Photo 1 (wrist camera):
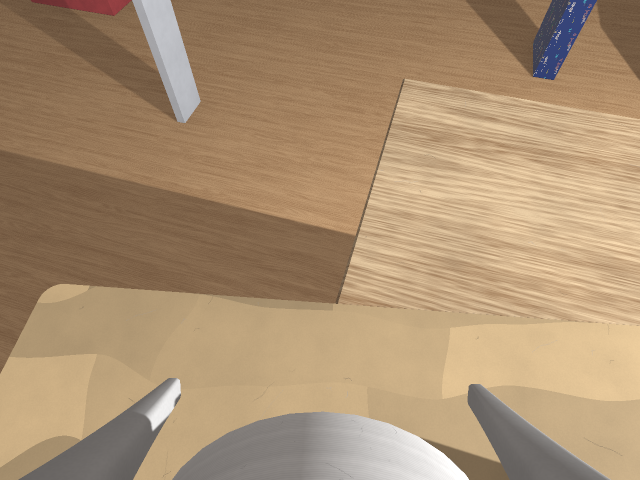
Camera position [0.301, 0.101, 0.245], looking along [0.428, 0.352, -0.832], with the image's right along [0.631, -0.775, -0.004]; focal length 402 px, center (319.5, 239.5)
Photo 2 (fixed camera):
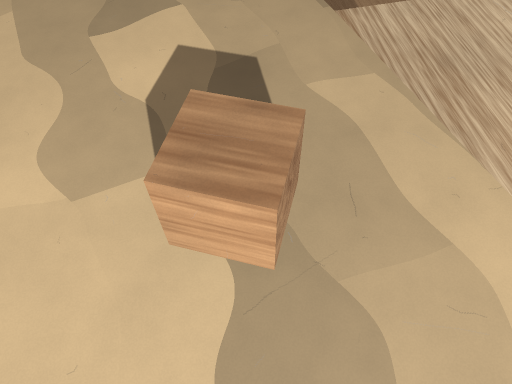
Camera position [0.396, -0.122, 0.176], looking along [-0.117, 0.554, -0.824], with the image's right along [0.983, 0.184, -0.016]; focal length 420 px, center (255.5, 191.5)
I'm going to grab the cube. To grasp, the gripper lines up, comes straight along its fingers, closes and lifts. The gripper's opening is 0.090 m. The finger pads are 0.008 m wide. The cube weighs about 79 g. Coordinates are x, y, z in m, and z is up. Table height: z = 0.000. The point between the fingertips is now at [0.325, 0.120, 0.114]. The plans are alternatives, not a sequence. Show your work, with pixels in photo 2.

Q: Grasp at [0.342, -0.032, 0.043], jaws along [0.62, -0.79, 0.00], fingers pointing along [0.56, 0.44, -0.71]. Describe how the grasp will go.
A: Open fingertips: [132, 106] and [214, 271]
Their height above the table: 0.043 m
Way in: clear.
The fingers overlap it by 0.012 m from their tips.
They meet a corner or a slope.
That's too steep for friction to hold.
Answer: It slips out as the fingers close.

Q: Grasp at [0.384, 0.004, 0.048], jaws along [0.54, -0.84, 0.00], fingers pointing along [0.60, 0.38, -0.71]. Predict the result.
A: Open fingertips: [248, 54] and [339, 200]
Their height above the table: 0.048 m
Way in: clear.
The fingers overlap it by 0.008 m from their tips.
They meet a corner or a slope.
That's too steep for friction to hold.
Answer: It slips out of the fingers as they lift.

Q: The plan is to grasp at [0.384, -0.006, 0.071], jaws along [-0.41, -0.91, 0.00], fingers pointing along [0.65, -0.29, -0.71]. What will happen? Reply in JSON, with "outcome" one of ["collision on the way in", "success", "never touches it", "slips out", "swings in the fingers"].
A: Open fingertips: [210, 172] and [346, 27]
Their height above the table: 0.071 m
Way in: clear.
Between the pads: nothing. They close 0.025 m to the side of it.
Answer: {"outcome": "never touches it"}

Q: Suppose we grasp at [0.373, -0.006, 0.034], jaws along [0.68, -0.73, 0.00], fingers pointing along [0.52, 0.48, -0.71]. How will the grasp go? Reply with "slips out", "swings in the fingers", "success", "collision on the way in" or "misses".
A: Open fingertips: [208, 93] and [319, 228]
Their height above the table: 0.034 m
Way in: clear.
The fingers overlap it by 0.028 m from their tips.
Width at the pads: 0.071 m
Once gripped, the pads press on it head-on.
Weight: about 79 g
Center of mass: [233, 181]
The pads can hold that.
Answer: success

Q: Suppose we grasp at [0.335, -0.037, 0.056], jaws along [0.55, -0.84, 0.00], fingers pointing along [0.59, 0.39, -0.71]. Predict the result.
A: Open fingertips: [114, 86] and [175, 269]
Their height above the table: 0.056 m
Way in: clear.
Between the pads: nothing. They close 0.004 m short of it.
Answer: The fingers miss it, and close on air.
